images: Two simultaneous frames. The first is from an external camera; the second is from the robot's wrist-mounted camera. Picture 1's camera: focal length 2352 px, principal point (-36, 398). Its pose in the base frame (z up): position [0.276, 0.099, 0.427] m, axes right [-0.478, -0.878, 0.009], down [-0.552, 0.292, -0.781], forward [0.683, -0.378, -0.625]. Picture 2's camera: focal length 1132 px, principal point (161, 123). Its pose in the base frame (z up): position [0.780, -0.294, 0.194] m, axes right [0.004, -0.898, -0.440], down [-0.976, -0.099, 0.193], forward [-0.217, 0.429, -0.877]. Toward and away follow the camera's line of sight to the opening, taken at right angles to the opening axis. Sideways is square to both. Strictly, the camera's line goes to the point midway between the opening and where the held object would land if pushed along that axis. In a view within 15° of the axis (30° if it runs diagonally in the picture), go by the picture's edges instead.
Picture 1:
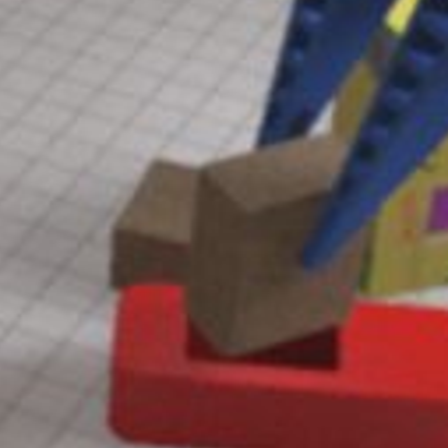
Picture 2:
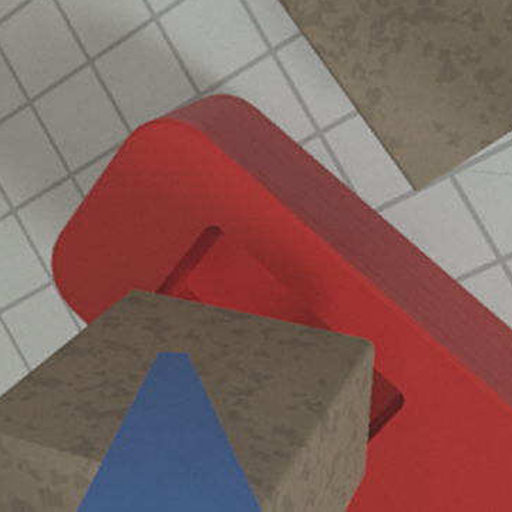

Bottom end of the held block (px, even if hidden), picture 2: (243, 380)
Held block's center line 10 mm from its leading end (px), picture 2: (220, 408)
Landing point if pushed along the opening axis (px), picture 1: (263, 340)
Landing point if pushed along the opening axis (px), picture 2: (263, 359)
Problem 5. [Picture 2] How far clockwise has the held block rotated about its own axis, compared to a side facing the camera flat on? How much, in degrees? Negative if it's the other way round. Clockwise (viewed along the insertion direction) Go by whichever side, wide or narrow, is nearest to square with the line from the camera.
-33
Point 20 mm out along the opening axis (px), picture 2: (217, 406)
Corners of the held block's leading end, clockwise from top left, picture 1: (181, 309), (305, 273), (351, 320), (224, 358)
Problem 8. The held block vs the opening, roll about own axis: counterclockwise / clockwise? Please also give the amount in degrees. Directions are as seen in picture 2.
Counterclockwise, 34°
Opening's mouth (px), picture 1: (263, 339)
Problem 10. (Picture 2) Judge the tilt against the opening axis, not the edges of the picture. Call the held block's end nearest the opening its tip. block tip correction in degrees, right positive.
2
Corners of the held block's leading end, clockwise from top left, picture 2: (131, 289), (372, 341), (362, 476), (129, 414)
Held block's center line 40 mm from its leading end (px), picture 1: (284, 198)
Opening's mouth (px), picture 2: (264, 357)
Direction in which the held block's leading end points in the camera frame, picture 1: [-0.04, 0.76, 0.65]
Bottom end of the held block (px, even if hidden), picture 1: (266, 314)
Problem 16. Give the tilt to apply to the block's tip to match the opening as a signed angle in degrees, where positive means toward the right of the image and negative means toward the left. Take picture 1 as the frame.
+2°
